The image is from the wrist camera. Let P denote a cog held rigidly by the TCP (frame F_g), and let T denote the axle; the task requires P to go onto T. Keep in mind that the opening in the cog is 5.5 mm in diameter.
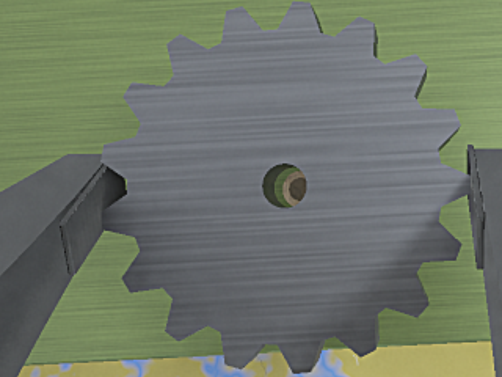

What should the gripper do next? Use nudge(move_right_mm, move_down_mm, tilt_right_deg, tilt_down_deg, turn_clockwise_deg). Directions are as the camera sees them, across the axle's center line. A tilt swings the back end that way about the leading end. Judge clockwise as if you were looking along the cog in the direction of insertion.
nudge(-0.1, 0.0, 0, 0, 0)
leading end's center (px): (294, 188)
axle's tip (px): (300, 189)
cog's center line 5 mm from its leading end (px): (289, 186)
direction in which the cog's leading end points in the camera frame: [0.01, 0.05, 1.00]

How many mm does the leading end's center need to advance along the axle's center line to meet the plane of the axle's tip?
Can't tell exactly from nearly end-on: about 0 to 12 mm. A side view would settle it.
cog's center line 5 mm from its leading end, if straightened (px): (289, 186)
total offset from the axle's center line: 0.1 mm
